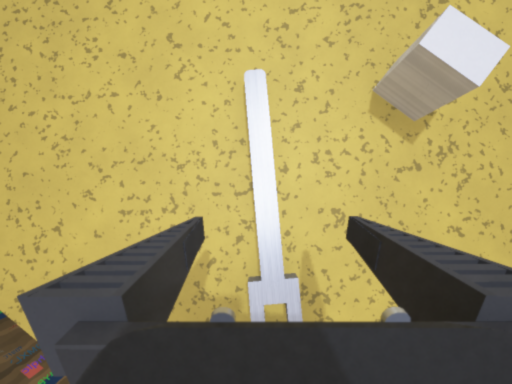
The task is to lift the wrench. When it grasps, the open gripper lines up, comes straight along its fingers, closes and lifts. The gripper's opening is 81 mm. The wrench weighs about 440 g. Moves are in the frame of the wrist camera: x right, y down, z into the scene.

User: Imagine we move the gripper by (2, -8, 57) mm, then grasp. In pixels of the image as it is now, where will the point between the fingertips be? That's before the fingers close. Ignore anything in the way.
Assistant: (271, 205)

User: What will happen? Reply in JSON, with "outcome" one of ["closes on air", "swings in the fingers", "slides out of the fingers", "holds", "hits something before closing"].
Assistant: {"outcome": "holds"}
